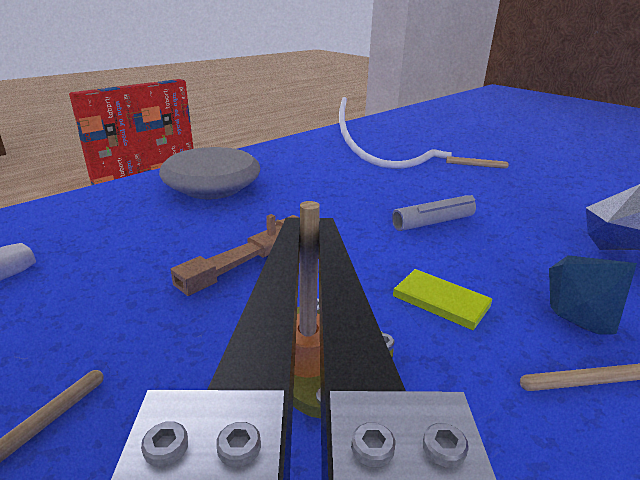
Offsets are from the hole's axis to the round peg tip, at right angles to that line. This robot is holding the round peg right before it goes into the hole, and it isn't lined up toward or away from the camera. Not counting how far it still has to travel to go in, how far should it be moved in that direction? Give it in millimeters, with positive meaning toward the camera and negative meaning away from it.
-4 mm
